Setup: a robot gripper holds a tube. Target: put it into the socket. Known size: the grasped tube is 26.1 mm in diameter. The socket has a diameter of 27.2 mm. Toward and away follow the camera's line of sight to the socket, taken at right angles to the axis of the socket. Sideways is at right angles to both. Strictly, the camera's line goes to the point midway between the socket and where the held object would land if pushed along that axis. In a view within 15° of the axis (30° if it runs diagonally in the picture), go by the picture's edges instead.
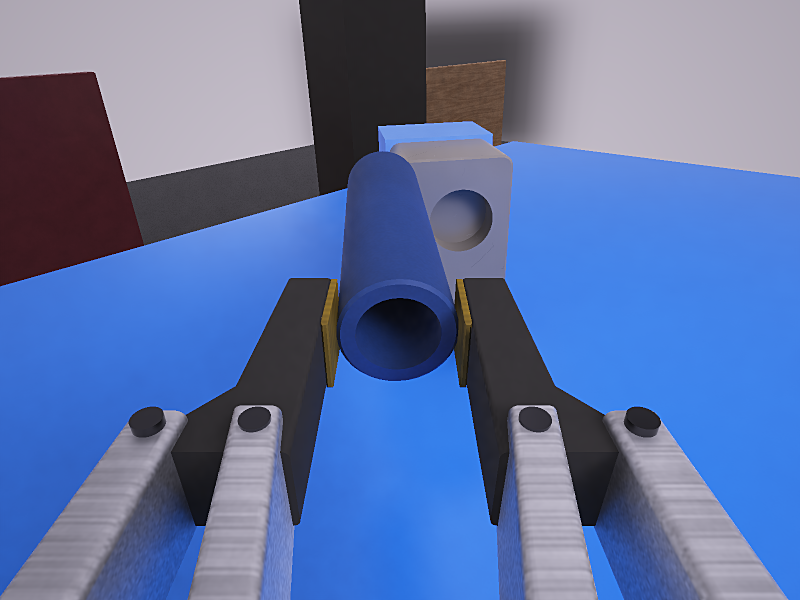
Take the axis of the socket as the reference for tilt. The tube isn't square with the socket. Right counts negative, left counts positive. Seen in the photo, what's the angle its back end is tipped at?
4.5°
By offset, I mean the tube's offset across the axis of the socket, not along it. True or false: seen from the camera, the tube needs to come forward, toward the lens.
False
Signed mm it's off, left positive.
20.3 mm
